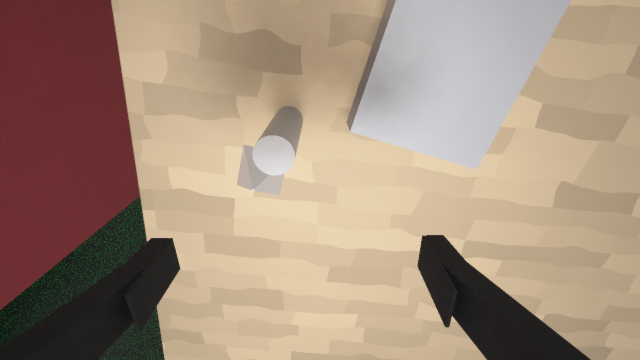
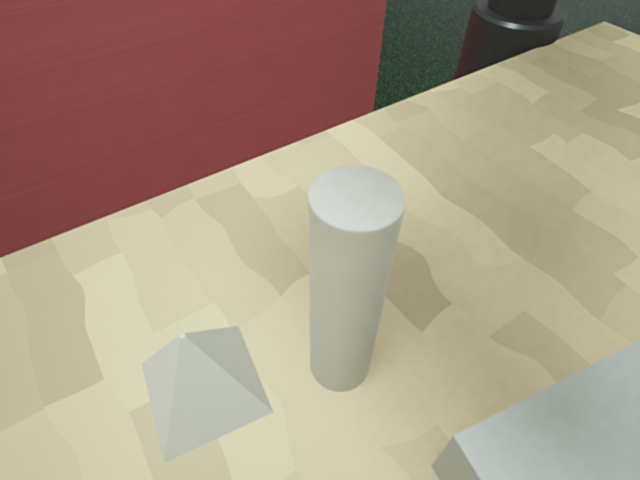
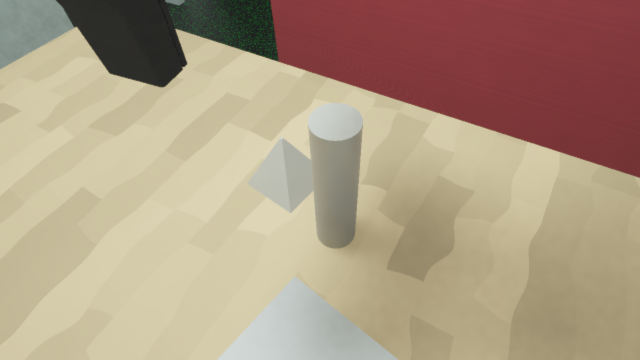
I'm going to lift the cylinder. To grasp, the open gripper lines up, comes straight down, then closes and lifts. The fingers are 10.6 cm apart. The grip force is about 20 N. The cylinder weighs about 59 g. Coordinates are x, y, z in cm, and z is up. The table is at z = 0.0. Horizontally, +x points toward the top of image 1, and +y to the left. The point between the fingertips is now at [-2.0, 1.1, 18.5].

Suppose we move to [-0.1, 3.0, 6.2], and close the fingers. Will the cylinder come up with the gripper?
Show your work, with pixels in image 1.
Open fingertips: [215, 136] and [349, 134]
Their height above the table: 6.2 cm
Way in: clear.
The fingers overlap it by 4.5 cm from their tips.
Width at the pads: 2.7 cm
Once gripped, the pads press on it head-on.
Weight: about 59 g
Center of mass: [282, 134], 0.2 cm horizontally from the middle of where it's gripped
The pads can hold that.
Answer: Yes

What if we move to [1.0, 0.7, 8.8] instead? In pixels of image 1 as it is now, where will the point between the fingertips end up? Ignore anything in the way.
[310, 129]

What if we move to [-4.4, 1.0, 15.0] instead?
[304, 248]
